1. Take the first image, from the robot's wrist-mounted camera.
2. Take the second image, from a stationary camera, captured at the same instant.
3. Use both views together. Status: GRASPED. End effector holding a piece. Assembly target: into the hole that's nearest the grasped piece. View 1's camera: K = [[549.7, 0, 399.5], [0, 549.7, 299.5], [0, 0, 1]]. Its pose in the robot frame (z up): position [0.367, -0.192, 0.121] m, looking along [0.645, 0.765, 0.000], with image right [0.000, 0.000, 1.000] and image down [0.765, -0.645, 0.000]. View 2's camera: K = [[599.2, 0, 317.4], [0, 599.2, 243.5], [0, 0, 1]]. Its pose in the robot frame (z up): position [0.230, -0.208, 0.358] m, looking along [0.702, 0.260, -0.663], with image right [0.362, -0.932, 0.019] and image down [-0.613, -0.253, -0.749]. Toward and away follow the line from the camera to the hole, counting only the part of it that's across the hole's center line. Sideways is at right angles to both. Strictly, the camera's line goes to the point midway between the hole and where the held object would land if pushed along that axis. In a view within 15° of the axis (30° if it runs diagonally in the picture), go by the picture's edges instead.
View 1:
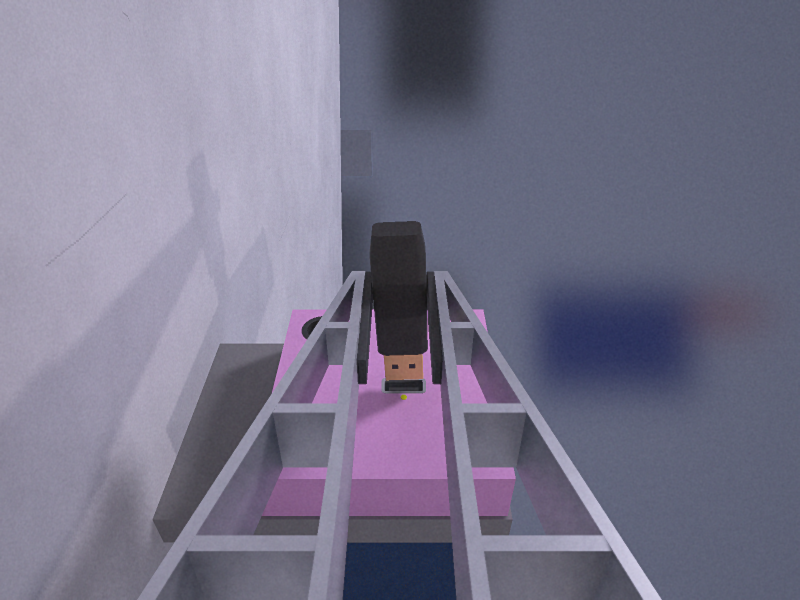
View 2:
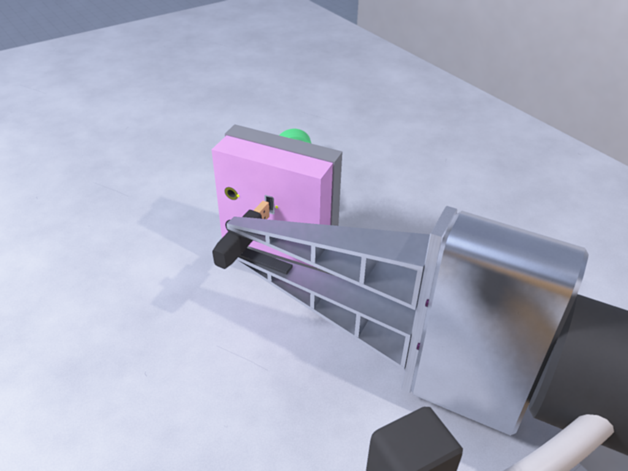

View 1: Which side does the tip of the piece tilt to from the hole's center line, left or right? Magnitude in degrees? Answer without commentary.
Right, 3 deg
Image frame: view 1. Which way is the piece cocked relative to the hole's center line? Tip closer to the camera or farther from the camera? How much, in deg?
Closer, 5 deg
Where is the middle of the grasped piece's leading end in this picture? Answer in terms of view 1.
(404,375)
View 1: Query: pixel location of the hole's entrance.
(403,385)
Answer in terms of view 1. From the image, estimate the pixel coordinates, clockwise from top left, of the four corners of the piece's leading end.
(385,371), (423,370), (423,379), (385,380)
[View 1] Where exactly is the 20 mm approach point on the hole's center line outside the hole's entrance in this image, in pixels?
(404,339)
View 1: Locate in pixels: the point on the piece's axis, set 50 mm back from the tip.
(396,234)
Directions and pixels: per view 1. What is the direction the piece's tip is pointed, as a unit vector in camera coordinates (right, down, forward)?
[0.05, 0.84, 0.55]
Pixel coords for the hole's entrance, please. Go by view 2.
(269,204)
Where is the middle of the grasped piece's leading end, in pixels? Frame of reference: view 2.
(266,208)
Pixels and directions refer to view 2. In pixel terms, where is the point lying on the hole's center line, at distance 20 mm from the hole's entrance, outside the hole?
(254,222)
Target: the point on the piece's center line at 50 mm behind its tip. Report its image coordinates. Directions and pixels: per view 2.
(220,258)
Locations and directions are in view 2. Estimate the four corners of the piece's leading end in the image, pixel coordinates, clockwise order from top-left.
(262,200), (268,202), (269,216), (263,214)
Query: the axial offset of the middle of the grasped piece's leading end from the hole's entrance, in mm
5 mm
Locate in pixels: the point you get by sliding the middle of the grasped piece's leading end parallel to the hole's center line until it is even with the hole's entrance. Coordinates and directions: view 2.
(269,204)
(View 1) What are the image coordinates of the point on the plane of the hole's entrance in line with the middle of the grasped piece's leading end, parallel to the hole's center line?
(404,385)
